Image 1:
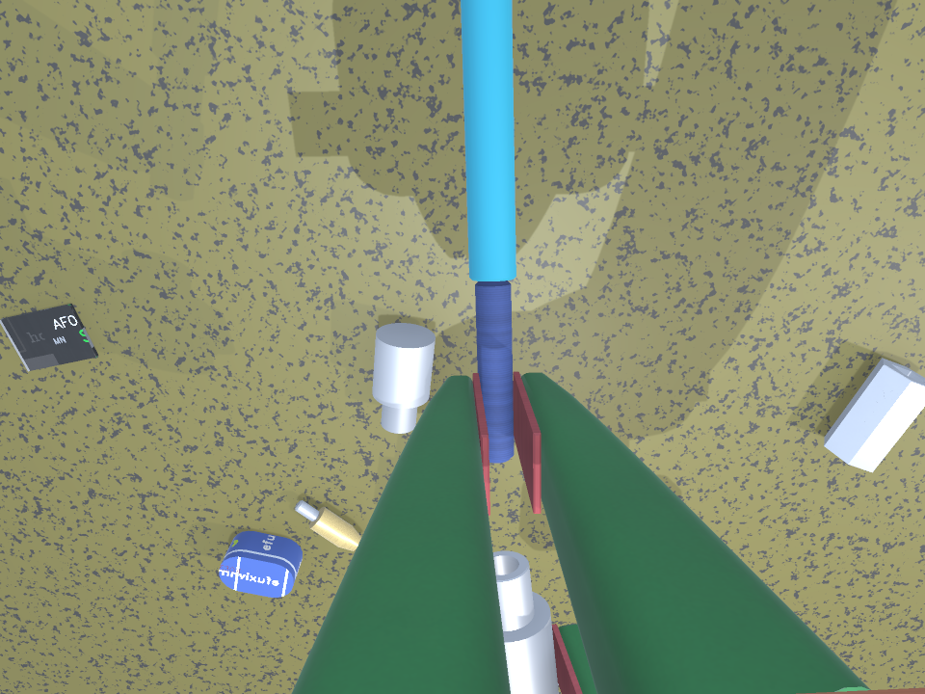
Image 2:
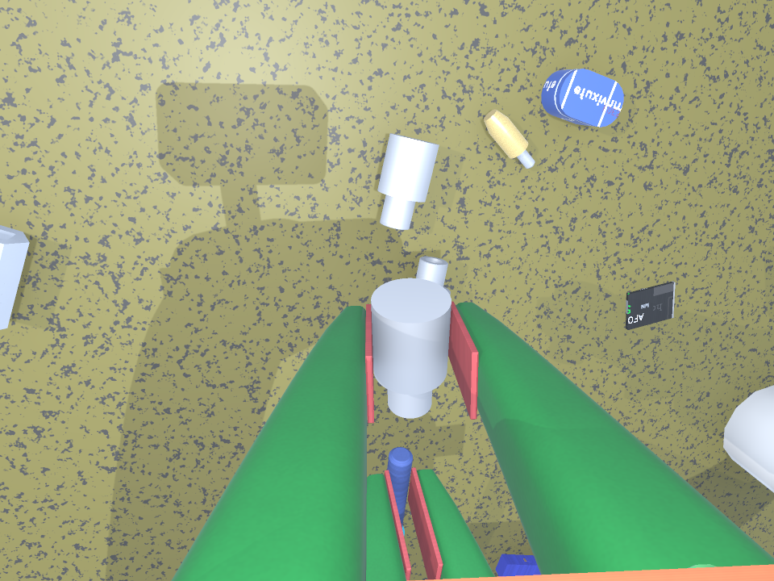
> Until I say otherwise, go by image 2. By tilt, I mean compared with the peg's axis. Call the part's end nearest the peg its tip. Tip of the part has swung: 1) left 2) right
2

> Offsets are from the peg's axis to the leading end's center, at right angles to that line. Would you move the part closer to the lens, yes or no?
No

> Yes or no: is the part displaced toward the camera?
Yes
